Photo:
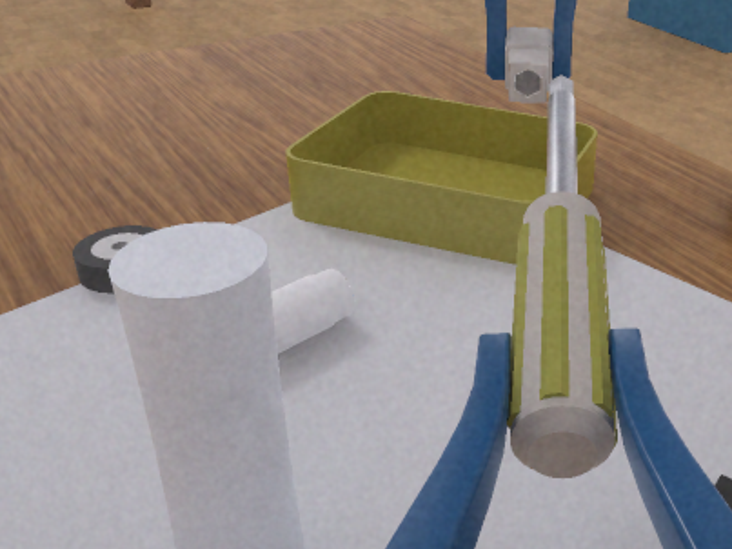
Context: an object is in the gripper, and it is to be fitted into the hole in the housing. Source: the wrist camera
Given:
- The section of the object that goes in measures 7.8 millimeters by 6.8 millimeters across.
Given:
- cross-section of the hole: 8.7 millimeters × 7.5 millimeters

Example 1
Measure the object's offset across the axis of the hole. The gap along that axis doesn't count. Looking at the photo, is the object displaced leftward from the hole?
No
